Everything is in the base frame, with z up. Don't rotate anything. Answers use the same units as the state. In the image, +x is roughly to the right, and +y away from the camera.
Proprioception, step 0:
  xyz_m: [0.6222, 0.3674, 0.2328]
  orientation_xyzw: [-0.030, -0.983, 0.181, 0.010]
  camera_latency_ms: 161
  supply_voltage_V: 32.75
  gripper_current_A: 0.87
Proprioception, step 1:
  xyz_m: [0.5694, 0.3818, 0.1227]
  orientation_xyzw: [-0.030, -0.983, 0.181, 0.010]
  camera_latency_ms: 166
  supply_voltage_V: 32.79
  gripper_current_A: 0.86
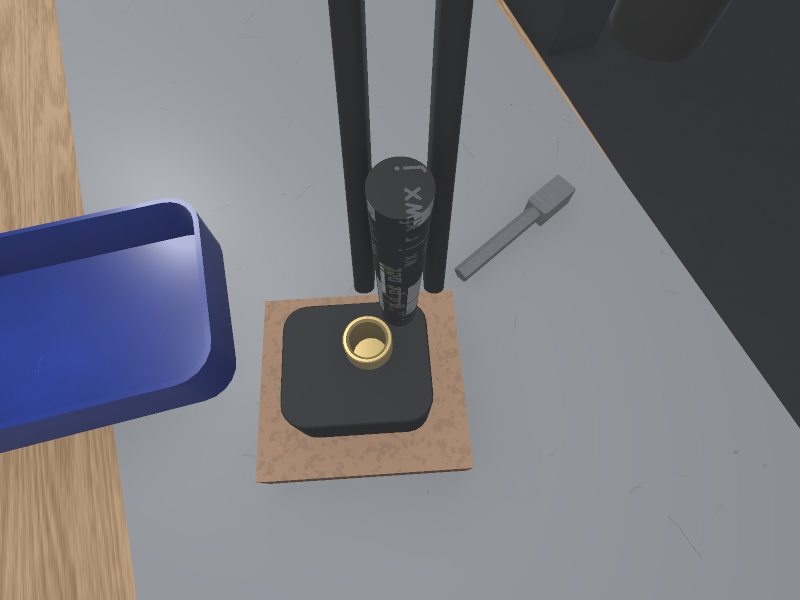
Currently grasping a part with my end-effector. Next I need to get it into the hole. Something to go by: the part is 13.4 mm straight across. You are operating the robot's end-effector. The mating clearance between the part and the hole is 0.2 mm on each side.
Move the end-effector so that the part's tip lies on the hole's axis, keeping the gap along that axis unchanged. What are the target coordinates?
[0.5572, 0.3721, 0.1227]

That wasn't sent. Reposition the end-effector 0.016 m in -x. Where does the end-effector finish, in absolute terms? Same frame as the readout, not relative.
[0.5534, 0.3818, 0.1227]
